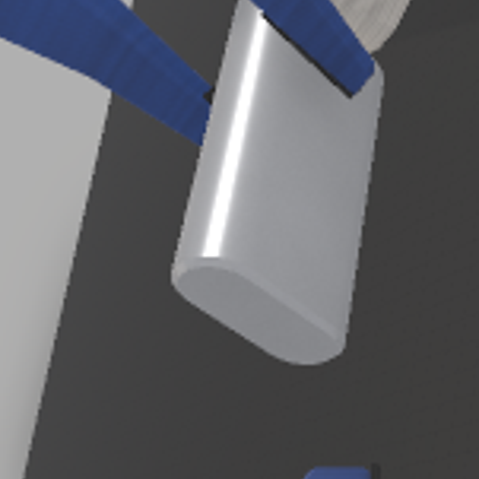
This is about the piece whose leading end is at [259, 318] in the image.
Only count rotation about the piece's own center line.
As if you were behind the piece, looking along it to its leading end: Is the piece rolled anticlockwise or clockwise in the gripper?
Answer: anticlockwise
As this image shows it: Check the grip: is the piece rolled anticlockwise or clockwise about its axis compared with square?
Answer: clockwise
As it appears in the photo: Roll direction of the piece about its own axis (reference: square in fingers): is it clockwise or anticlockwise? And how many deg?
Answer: 16° clockwise
